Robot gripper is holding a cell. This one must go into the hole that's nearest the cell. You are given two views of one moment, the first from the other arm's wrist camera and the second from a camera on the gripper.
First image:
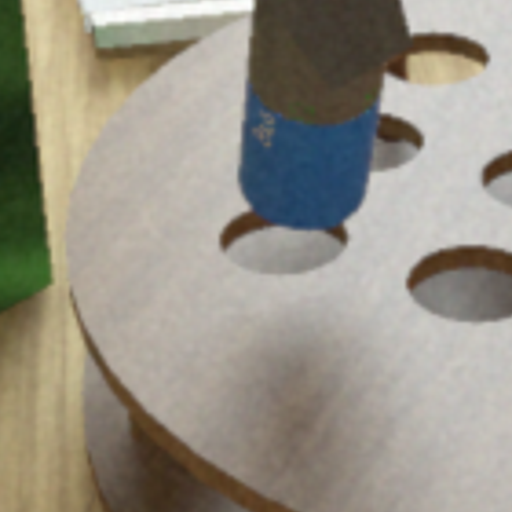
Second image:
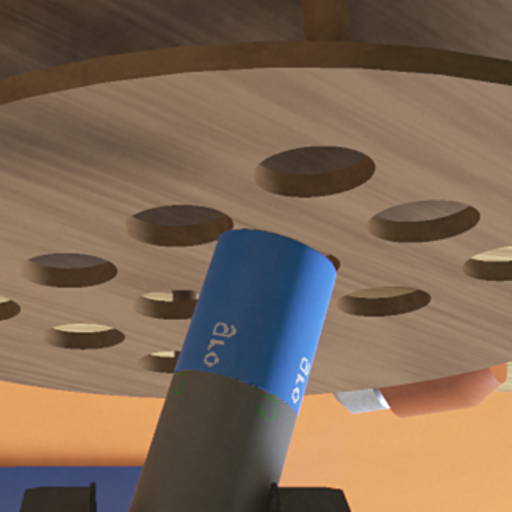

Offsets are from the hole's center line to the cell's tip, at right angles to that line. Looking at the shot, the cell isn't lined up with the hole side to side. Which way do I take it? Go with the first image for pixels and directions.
Left
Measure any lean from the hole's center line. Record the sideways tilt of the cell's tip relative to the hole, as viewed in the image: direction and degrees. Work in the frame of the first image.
Left, 6°
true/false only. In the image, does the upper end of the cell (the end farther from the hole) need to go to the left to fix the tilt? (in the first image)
true
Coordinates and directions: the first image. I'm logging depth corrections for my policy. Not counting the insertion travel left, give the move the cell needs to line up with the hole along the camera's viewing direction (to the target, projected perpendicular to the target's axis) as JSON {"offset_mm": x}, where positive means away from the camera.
{"offset_mm": 4.5}
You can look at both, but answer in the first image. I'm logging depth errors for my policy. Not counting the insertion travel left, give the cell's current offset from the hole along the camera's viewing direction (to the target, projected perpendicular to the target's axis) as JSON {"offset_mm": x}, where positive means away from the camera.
{"offset_mm": -4.5}
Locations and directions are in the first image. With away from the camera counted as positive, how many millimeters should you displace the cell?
4.5 mm
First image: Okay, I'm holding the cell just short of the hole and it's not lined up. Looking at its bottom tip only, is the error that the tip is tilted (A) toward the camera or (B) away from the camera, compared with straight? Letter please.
B
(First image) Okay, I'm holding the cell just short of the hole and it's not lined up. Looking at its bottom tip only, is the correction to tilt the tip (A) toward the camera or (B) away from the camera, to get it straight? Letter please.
A
